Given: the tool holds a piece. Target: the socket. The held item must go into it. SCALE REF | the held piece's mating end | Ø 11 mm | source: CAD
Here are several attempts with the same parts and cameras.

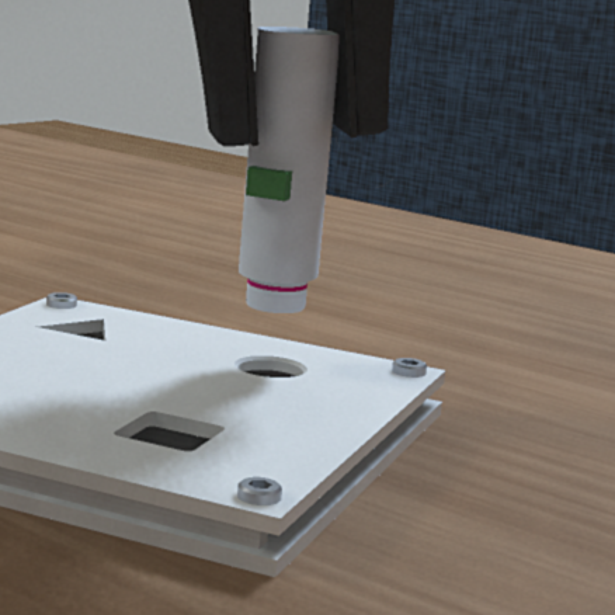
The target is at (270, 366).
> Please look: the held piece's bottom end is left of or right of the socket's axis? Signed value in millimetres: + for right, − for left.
-0.1

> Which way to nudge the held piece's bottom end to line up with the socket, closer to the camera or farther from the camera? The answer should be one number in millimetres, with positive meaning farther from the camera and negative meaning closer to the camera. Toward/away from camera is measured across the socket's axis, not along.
-0.2

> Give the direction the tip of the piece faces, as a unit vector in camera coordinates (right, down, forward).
[-0.07, 0.97, 0.21]

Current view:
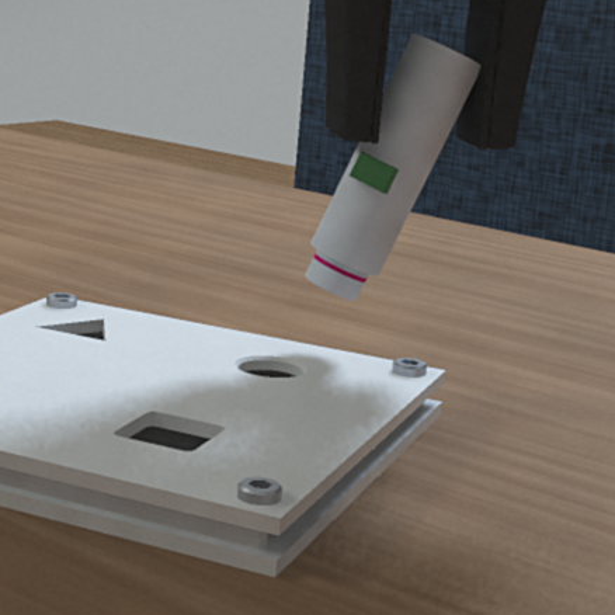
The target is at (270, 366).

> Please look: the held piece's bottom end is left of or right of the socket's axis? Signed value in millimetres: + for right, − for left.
+9.8

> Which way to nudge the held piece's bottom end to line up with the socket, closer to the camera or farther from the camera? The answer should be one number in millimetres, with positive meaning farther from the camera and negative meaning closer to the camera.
-14.1

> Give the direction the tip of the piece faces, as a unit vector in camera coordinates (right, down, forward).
[-0.43, 0.89, 0.14]

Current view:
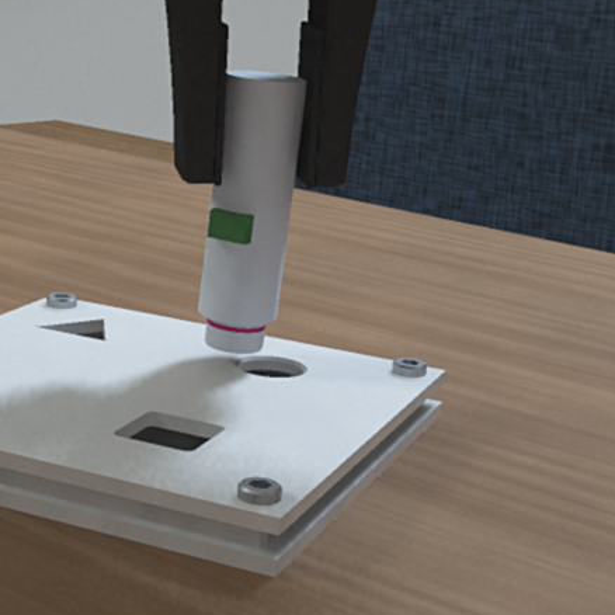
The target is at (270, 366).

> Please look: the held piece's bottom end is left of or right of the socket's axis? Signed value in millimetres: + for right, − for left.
-7.2

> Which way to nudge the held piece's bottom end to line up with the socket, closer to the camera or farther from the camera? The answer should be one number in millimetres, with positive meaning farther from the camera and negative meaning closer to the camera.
-1.5

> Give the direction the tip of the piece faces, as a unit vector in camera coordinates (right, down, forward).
[-0.12, 0.97, 0.21]

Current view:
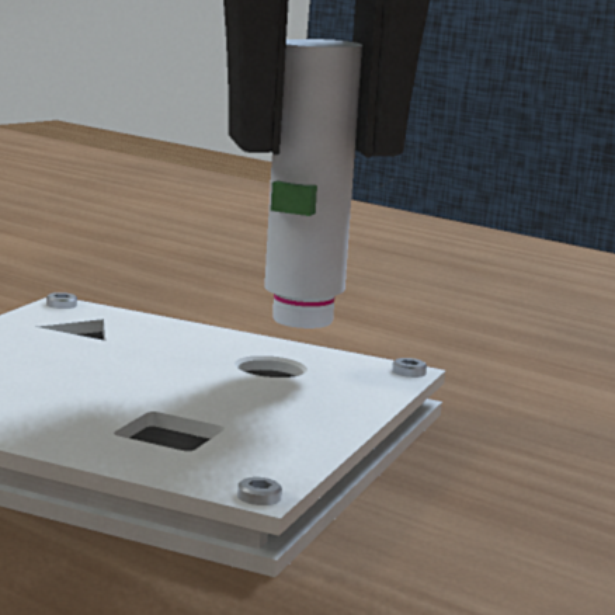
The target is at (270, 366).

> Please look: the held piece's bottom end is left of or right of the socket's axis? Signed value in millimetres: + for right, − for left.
+5.1

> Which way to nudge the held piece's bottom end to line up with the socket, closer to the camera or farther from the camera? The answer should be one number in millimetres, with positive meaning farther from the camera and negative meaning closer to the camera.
+2.3

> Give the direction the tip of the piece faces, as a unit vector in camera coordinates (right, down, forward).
[-0.05, 0.97, 0.22]

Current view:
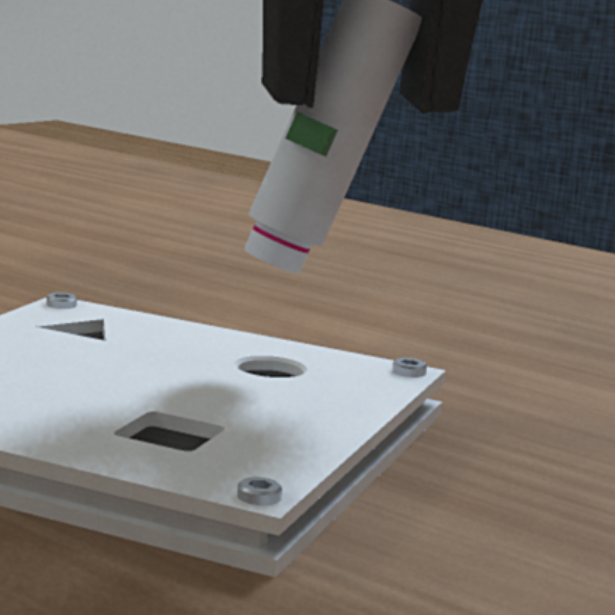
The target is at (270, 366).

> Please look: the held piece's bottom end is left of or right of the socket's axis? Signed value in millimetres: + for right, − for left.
-1.5

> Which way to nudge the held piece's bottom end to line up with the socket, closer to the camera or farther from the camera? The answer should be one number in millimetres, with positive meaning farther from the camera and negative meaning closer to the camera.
+2.3

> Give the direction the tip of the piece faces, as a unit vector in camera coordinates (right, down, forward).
[-0.40, 0.91, 0.11]

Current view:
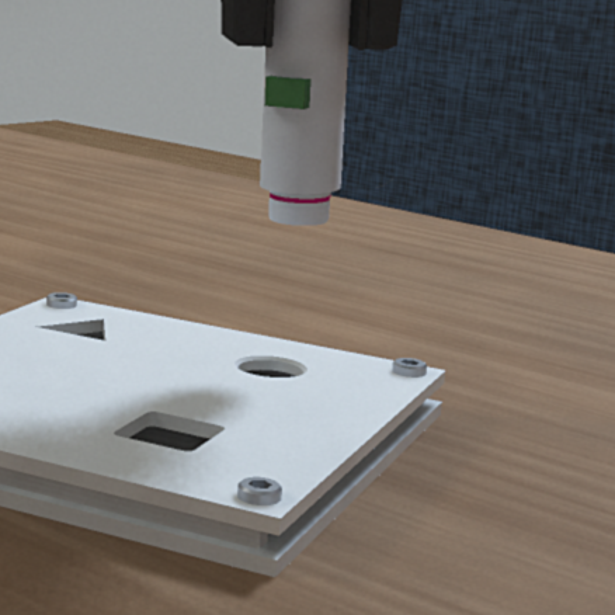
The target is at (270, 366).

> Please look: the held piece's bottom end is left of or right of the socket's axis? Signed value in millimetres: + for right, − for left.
+2.8

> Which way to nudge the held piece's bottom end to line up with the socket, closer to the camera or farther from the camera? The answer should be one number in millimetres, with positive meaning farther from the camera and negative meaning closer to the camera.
-0.9

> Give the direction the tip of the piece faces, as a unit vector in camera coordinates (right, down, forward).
[-0.03, 0.97, 0.22]

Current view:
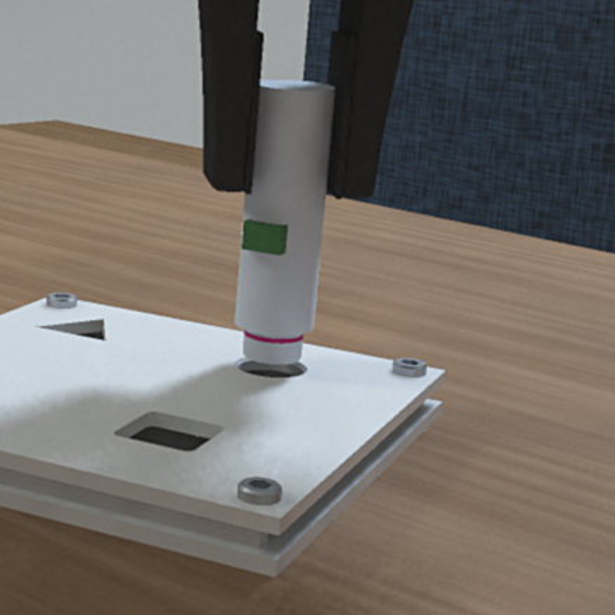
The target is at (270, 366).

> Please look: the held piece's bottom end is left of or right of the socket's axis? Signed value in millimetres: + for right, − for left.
0.0

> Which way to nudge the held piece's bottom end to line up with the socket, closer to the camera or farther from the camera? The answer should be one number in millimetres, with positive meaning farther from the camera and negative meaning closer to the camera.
0.0

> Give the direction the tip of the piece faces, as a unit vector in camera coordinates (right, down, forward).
[-0.07, 0.97, 0.22]

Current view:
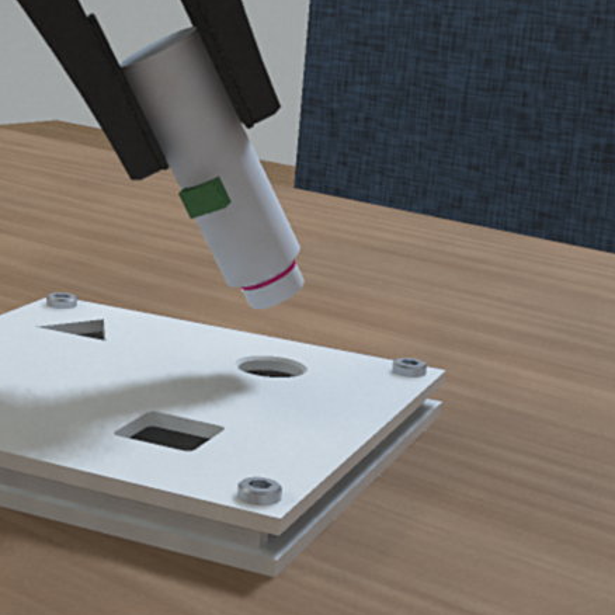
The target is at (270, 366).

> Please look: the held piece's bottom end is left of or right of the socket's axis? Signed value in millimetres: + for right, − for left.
+0.1

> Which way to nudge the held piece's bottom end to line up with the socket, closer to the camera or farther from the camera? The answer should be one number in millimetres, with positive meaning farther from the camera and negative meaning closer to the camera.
+0.5

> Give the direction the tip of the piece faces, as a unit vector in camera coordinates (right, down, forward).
[0.43, 0.87, 0.26]
